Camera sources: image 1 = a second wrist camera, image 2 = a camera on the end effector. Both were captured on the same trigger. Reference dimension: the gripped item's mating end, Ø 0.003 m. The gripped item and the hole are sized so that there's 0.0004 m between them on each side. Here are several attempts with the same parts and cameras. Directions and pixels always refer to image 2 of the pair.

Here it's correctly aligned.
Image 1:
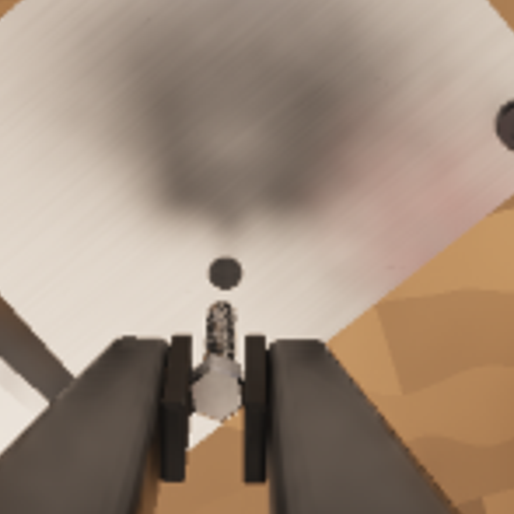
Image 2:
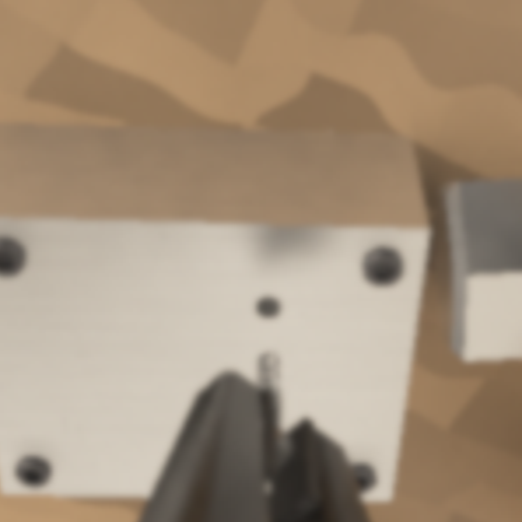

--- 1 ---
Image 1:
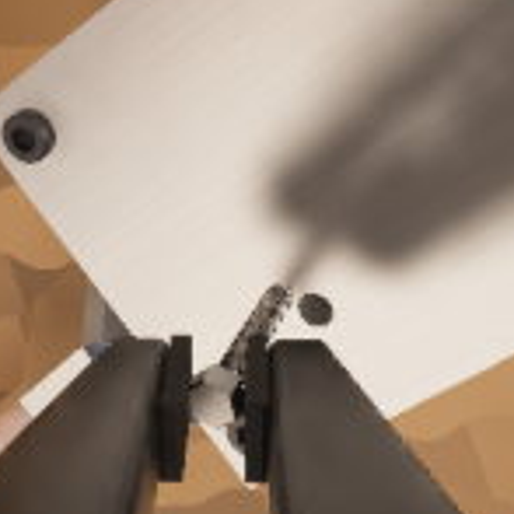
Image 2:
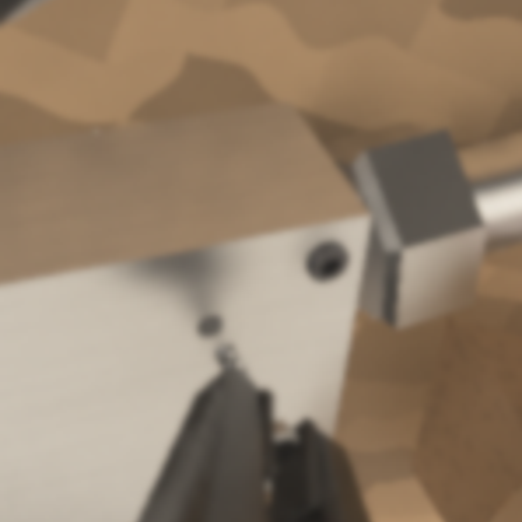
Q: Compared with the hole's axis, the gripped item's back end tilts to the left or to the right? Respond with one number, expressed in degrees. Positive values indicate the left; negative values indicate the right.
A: -2
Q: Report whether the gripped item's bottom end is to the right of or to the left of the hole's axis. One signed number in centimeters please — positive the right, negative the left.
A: 0.01

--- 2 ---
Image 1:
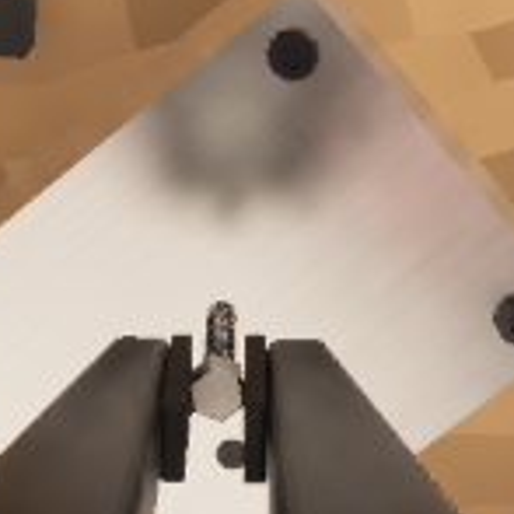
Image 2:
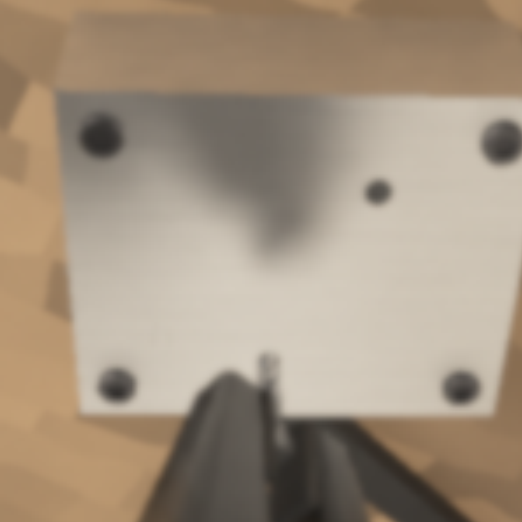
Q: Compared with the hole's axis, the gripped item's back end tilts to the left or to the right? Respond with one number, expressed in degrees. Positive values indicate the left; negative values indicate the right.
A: 2
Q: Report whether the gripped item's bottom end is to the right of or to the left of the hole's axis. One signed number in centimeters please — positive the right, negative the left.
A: -1.66
